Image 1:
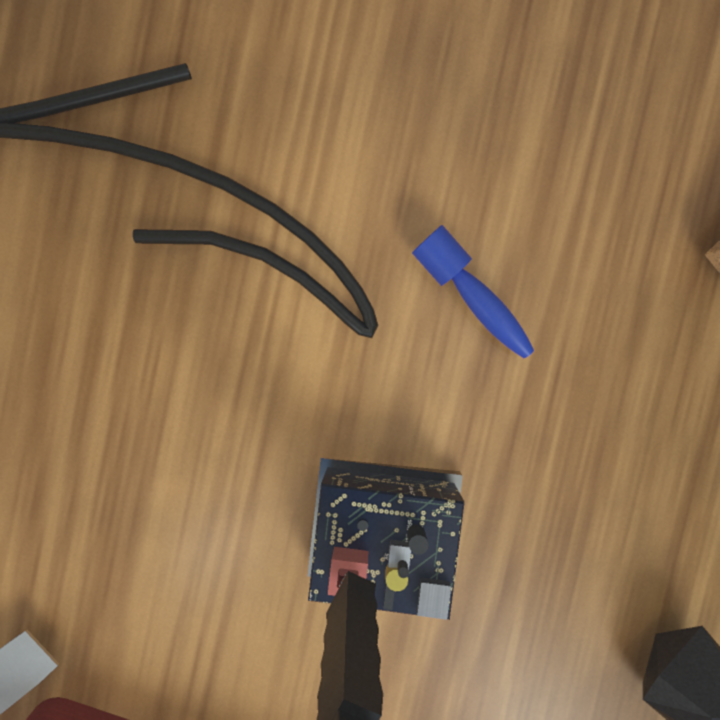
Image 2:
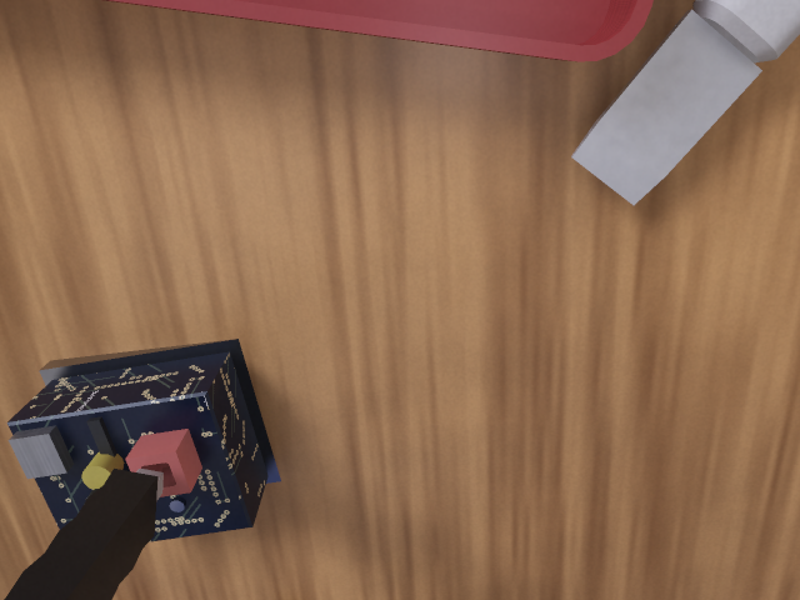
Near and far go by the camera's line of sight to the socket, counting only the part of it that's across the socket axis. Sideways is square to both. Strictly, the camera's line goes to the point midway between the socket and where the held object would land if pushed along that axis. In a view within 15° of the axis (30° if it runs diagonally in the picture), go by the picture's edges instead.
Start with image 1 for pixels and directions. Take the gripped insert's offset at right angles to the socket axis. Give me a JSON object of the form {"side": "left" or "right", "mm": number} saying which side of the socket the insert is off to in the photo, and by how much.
{"side": "right", "mm": 1.1}
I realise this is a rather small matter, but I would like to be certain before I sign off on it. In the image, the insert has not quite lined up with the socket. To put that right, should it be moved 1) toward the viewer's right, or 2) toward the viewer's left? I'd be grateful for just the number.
2
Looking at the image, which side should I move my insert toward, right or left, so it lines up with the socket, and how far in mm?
Left, 1.1 mm
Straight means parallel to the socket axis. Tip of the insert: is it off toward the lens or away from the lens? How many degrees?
Toward the lens, 4.5°
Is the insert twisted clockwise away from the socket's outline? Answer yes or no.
Yes
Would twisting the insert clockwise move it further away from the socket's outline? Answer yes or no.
Yes
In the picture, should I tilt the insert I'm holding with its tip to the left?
No
